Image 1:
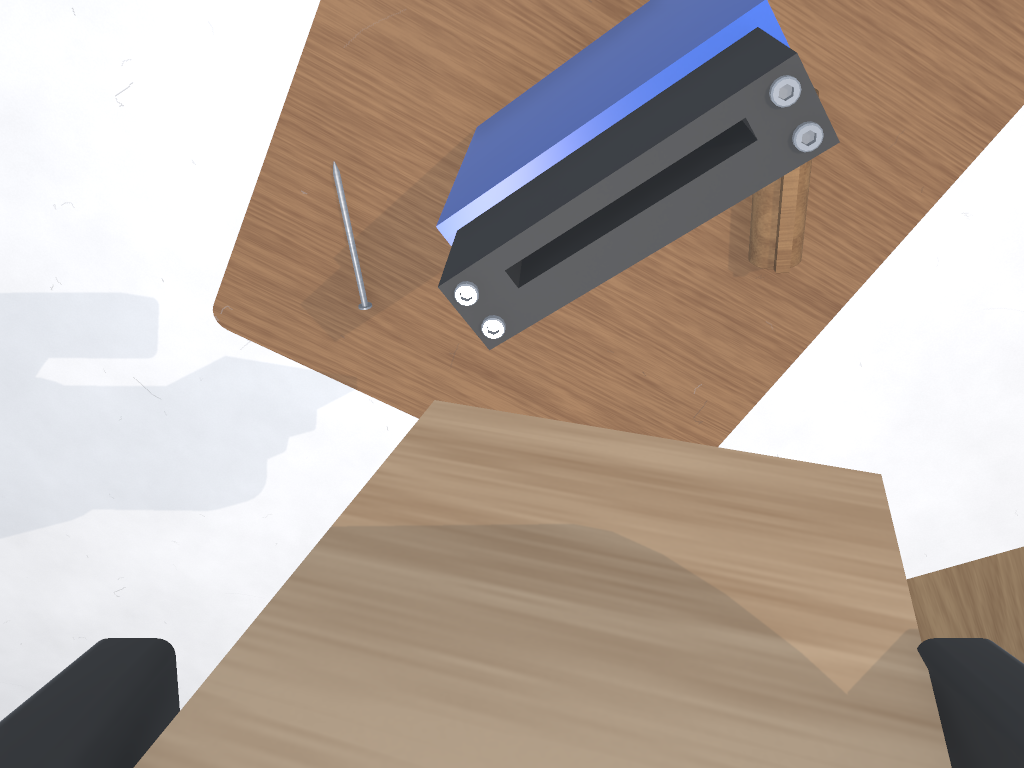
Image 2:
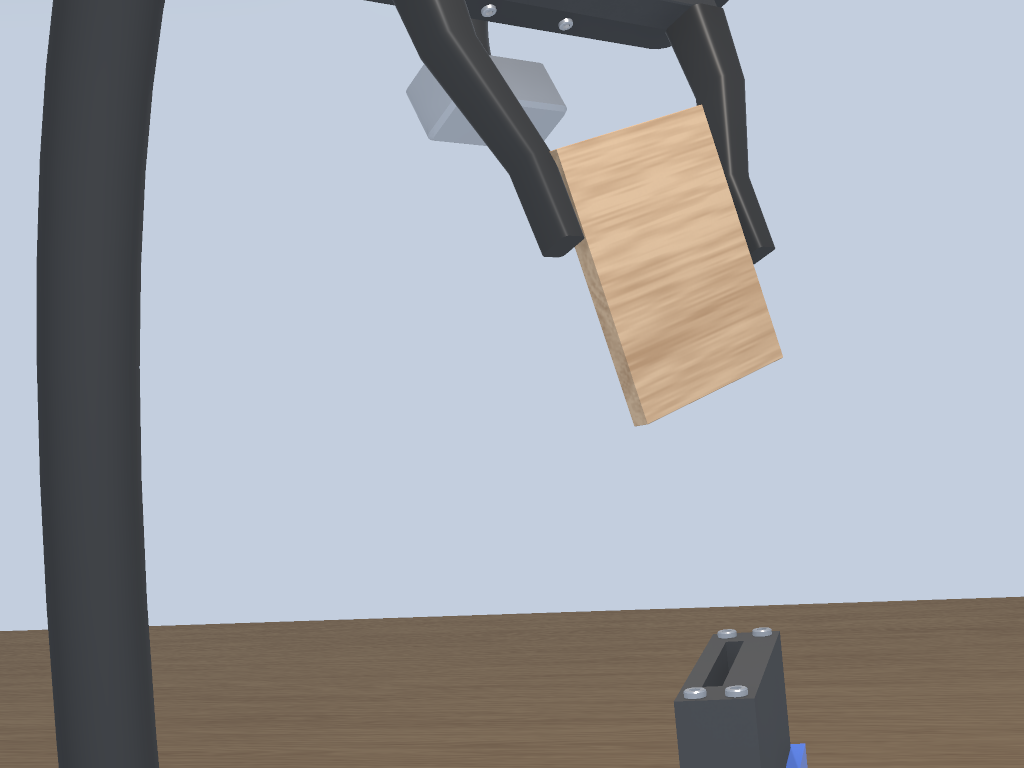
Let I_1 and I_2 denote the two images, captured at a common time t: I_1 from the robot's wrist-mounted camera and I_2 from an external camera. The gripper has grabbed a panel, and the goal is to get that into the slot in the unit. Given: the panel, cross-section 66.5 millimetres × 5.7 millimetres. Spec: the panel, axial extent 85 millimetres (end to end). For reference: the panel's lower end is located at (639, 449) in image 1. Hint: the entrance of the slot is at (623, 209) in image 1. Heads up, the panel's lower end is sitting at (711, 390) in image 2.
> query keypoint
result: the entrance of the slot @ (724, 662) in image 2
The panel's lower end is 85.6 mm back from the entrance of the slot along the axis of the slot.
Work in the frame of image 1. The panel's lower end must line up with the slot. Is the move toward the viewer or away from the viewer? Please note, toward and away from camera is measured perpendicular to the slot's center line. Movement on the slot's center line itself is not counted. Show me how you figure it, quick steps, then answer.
Image 1: leading end at (639, 449), slot at (623, 209)
Image 2: leading end at (711, 390), slot at (724, 662)
Let g be the gap along the axis, d the offset away from image 1's camera, and s the offset to the right in image 1
s ≈ -3.7 mm
In image 1 it looks 35.6 mm out along the axis: 0.34 g + 0.94 d + 0.03 s = 35.6
In image 2 it looks 82.5 mm out along the axis: 0.98 g - 0.1 d + 0.17 s = 82.5
Solving: g = 85.5 mm, d = 7.0 mm
So: Toward
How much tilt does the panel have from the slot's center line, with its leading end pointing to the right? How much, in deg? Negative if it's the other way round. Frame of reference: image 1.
12
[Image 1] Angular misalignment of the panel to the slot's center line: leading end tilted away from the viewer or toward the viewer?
Away
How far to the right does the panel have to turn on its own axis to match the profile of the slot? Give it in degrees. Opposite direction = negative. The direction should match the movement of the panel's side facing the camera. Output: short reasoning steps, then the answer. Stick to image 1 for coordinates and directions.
Across its leading end, its midline runs from (435, 414) to (876, 490)
Matched to the slot, that would run from (472, 517) to (860, 360)
So it's rolled about 36° to the right
So: -36
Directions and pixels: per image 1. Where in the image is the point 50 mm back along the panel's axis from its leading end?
(564, 720)
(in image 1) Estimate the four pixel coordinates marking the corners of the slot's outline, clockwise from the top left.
(504, 270), (745, 117), (757, 140), (518, 288)
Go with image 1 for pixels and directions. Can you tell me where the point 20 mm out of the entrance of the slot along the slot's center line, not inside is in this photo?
(629, 240)
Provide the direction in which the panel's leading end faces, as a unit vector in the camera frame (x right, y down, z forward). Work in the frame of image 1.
[0.29, -0.44, 0.85]
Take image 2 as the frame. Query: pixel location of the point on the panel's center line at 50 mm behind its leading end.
(661, 236)
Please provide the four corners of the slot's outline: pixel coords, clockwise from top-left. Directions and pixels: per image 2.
(725, 641), (743, 640), (722, 686), (701, 686)
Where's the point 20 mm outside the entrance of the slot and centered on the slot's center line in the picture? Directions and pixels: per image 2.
(718, 599)
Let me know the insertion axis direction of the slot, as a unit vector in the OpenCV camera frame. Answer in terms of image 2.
[0.10, 1.00, 0.02]
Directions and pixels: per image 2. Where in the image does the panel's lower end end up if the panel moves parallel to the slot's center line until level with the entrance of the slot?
(737, 665)
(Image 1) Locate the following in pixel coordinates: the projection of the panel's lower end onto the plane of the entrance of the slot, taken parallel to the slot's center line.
(612, 238)
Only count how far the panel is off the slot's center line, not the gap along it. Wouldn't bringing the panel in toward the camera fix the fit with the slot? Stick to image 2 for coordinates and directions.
No
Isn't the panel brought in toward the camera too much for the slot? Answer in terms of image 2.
Yes
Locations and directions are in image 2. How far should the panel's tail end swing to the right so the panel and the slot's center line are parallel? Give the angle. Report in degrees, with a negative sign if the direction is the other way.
13
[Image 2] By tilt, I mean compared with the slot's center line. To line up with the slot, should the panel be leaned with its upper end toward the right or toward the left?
Its upper end should be leaned toward the right.
